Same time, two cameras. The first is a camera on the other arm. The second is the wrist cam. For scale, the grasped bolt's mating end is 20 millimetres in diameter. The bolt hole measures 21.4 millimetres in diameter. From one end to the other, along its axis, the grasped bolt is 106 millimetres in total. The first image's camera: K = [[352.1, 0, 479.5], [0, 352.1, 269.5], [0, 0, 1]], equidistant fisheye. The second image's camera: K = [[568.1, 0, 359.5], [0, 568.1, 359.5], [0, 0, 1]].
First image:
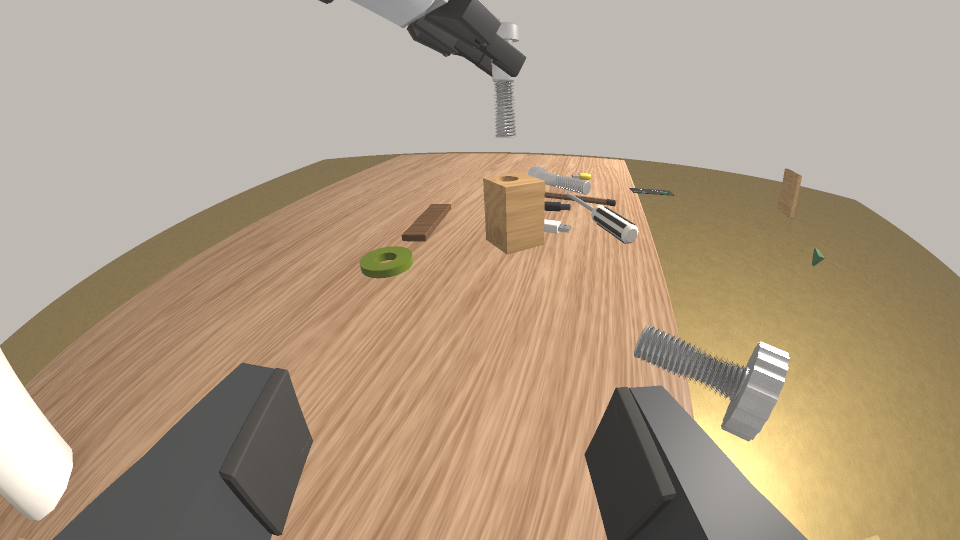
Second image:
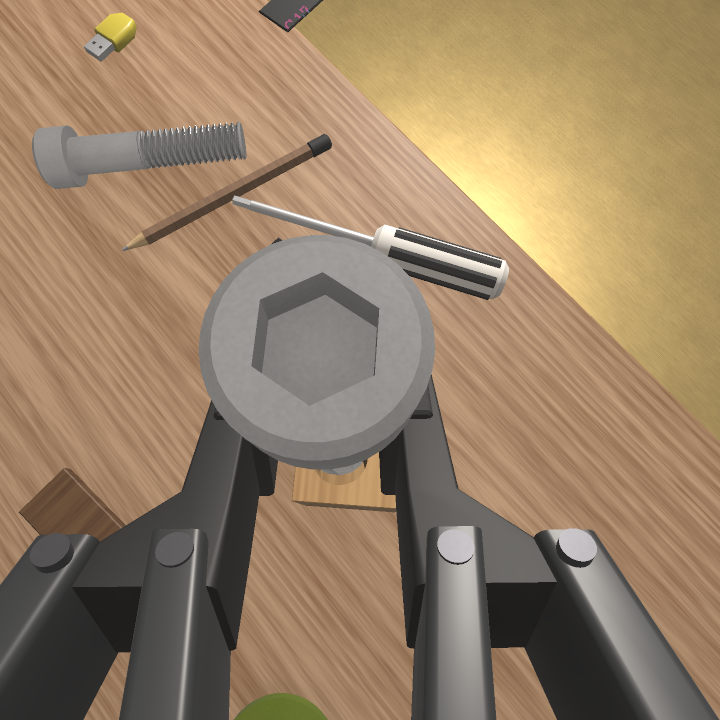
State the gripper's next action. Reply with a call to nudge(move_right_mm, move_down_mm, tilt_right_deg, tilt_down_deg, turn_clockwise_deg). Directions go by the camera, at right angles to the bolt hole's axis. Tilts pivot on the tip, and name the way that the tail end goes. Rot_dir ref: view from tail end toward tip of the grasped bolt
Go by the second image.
nudge(-0.4, -0.4, 0, 0, 0)
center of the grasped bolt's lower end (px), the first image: (505, 136)
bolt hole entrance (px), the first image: (507, 178)
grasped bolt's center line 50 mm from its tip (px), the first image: (503, 83)
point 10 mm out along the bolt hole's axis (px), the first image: (507, 168)
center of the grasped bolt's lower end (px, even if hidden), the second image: (337, 442)
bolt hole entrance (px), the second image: (339, 456)
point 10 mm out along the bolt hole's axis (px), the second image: (338, 452)
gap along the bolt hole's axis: 41 mm
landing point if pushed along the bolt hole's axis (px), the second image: (340, 457)
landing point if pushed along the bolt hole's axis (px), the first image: (507, 178)
